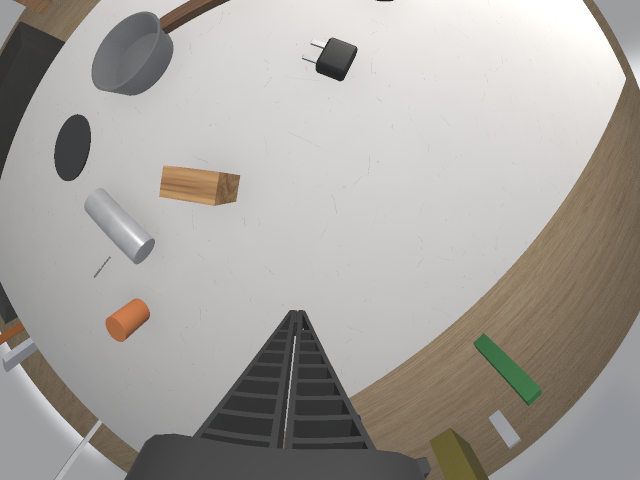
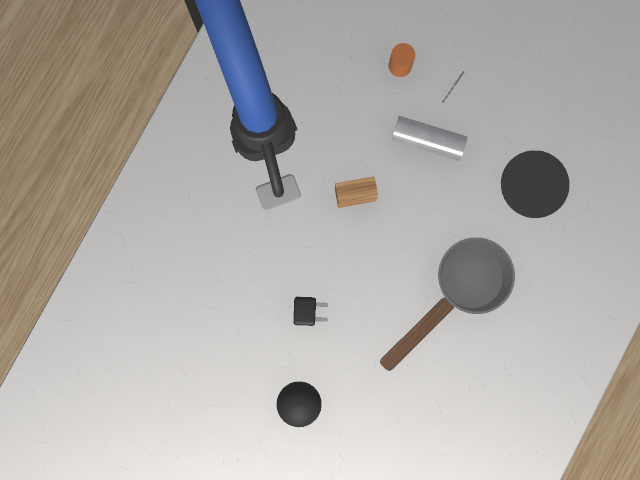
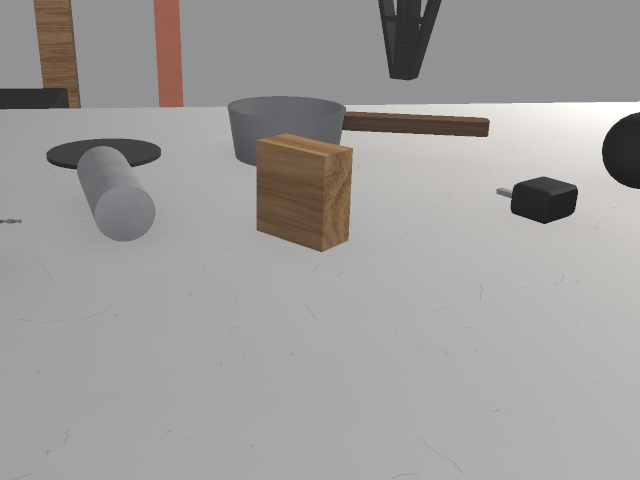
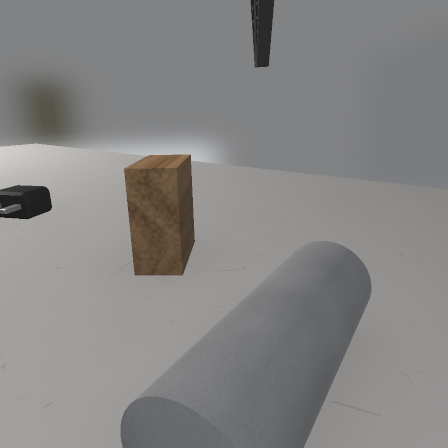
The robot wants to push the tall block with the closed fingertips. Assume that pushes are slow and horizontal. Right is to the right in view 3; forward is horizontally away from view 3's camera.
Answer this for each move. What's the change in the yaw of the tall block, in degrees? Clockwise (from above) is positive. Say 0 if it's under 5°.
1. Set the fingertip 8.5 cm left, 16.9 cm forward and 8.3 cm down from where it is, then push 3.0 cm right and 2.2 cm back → 11
